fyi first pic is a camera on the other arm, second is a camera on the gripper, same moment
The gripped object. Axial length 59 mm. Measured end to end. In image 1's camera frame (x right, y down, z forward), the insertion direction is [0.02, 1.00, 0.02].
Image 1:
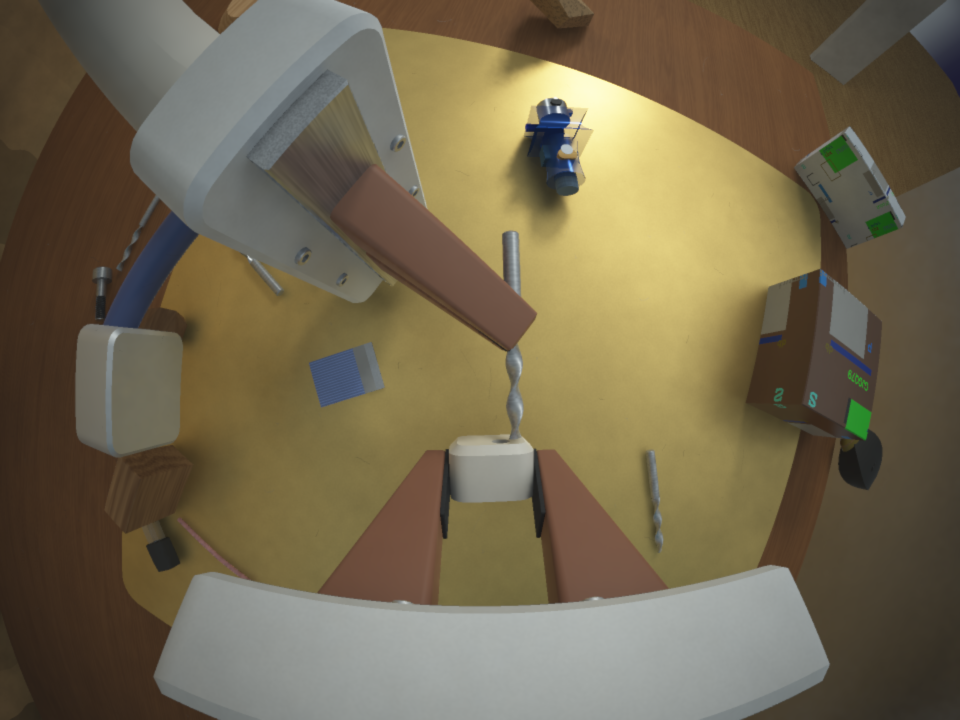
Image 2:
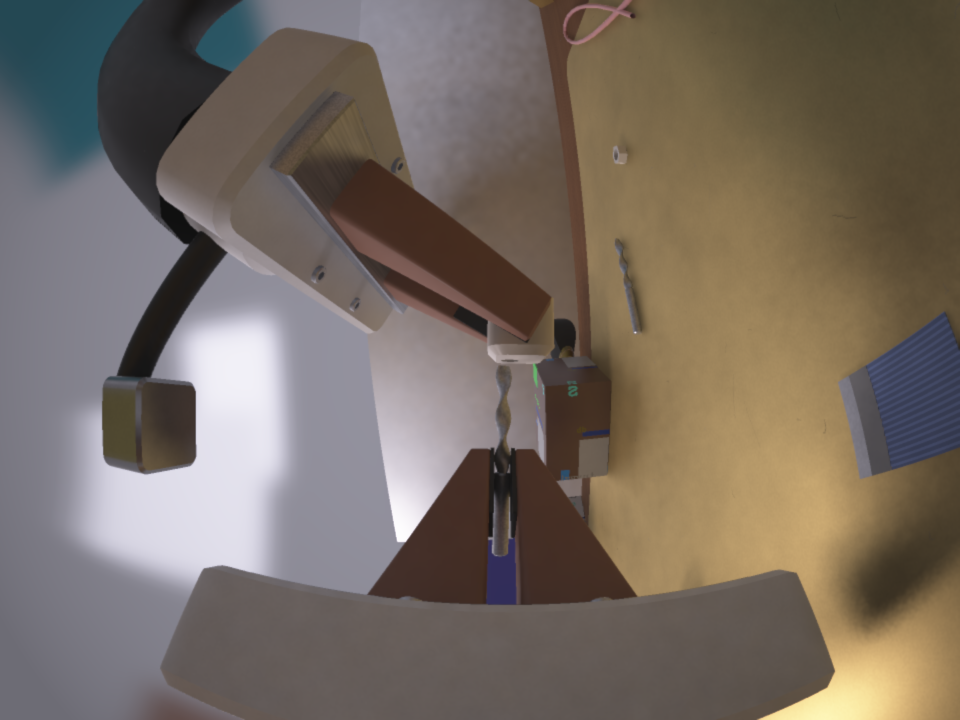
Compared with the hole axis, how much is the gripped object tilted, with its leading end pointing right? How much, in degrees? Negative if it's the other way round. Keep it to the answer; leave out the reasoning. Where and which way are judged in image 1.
0.0
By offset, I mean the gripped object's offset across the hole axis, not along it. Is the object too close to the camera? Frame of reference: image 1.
Yes.
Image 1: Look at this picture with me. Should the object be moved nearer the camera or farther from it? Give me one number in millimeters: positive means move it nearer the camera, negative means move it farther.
-1 mm
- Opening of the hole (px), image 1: (500, 441)
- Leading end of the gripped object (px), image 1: (515, 438)
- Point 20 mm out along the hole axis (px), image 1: (499, 371)
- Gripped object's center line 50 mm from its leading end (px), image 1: (511, 261)
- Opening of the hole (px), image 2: (509, 360)
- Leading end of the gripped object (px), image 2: (503, 366)
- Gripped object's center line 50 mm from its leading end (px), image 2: (500, 528)
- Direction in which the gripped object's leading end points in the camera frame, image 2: [0.02, -0.99, 0.13]
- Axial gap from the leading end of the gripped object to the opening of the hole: 1 mm
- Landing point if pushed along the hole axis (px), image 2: (503, 362)
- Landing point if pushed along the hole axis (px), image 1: (515, 442)
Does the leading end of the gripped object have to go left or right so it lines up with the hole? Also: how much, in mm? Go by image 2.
Right, 2 mm
